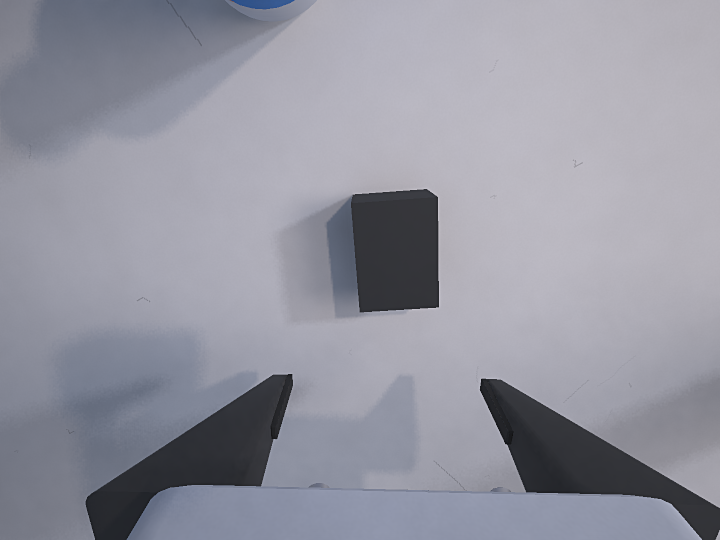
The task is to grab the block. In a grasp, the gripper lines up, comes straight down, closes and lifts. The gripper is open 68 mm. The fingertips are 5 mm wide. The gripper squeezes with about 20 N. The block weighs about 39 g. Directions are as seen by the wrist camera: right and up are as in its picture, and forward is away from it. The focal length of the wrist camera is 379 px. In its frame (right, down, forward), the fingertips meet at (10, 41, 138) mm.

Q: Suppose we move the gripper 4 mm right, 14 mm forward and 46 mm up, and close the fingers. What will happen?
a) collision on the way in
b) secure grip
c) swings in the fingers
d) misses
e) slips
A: d

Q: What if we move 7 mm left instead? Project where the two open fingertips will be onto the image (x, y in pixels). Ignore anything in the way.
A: (274, 379) and (461, 383)

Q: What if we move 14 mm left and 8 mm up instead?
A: (254, 357) and (441, 361)
